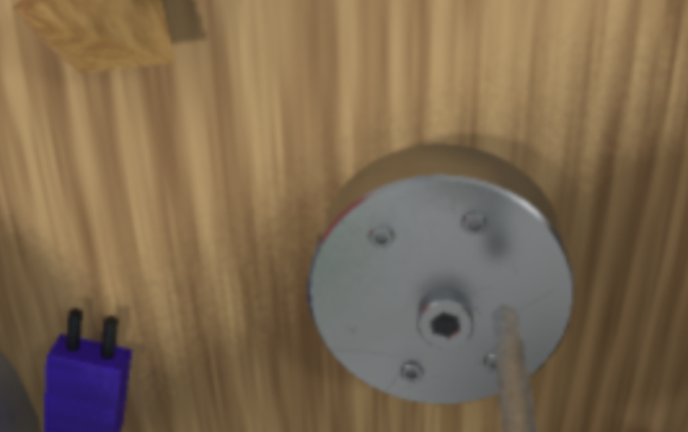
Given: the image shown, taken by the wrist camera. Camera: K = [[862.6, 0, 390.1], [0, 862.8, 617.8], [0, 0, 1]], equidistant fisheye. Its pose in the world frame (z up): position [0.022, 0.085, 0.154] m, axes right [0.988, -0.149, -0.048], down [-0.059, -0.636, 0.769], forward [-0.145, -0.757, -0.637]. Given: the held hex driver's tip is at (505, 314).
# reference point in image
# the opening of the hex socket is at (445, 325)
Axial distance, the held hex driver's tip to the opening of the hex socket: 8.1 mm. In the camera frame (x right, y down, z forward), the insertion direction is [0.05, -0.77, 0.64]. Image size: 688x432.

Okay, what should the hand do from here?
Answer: Twist the held hex driver 9° clockwise, as seen from its rear end. Move the held hex driver 10.2 mm left and 6.4 mm farther from the camera. Then guide it straight in.

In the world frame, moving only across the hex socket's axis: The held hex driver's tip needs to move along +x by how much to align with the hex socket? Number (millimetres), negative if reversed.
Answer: -10.5

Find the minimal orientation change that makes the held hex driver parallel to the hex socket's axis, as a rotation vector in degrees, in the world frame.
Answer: [-1, 0, 0]

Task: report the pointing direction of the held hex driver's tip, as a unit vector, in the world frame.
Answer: [-0.01, 0.01, -1.00]

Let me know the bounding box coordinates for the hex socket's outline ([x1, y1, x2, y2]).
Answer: [431, 313, 459, 338]

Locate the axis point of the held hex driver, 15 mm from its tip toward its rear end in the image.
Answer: (511, 365)

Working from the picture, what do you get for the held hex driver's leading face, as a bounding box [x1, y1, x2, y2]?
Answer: [492, 303, 518, 326]

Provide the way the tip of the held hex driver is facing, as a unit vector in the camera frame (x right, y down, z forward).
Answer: [0.04, -0.78, 0.63]

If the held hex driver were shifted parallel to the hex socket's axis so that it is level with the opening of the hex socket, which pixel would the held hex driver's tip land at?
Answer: (502, 291)
